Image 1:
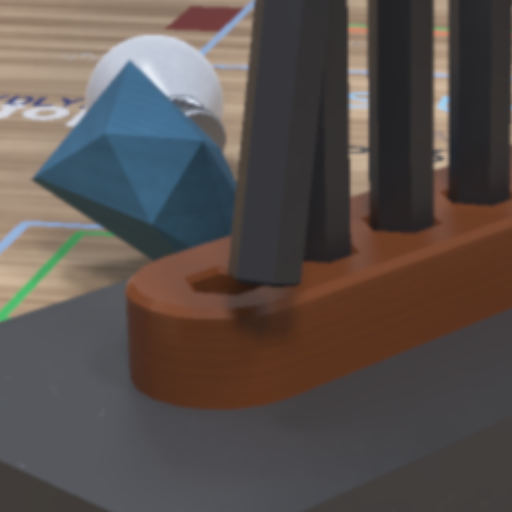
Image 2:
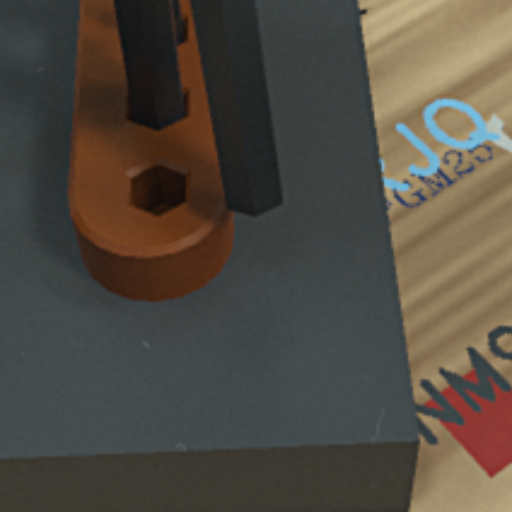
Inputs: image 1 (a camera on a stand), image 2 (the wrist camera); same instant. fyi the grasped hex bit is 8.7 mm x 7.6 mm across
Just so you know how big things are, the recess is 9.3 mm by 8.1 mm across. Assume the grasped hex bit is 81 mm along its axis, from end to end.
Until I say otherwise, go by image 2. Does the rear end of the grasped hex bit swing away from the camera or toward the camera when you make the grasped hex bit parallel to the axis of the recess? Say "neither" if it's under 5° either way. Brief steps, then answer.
Tip at [254, 199]
30 mm back along its center line: [224, 9]
If it were straight, that would be at [246, 47]
The difference has a component of 46.1 px away from the camera
At about 6.03 px/mm, that's 46.1 / 6.03 = 7.6 mm
Its rear end leans asin(7.6 / 30) = 15° that way, so its tip points toward the camera
Answer: toward
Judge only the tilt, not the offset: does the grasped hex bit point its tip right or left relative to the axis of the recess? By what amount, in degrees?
right, 4°
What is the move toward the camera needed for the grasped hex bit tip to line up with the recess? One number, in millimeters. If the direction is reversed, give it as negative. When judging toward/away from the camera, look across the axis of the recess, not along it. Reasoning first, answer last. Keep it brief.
Image 2: tip at [254, 199], recess at [157, 186]
Image 1: tip at [263, 282], recess at [227, 280]
Let g be the gap along the axis, d the offset away from image 2's camera, and s the offset to the right in image 2
s ≈ 13.3 mm
In image 2 it looks -3.8 mm out along the axis: 0.61 g + 0.79 d - 0.05 s = -3.8
In image 1 it looks -0.4 mm out along the axis: 0.94 g + 0.25 d - 0.24 s = -0.4
Solving: g = 5.1 mm, d = -7.9 mm
Answer: -7.9
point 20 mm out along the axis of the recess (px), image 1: [221, 121]
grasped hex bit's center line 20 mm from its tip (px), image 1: [281, 107]
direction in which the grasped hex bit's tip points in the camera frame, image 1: [-0.11, 0.98, 0.14]
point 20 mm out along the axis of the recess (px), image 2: [143, 94]
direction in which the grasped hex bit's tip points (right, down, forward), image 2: [0.15, 0.81, 0.57]
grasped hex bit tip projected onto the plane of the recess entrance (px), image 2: [256, 220]
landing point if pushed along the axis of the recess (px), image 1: [264, 323]
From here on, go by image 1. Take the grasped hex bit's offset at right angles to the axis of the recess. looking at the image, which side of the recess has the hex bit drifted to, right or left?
right
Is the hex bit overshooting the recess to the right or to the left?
right
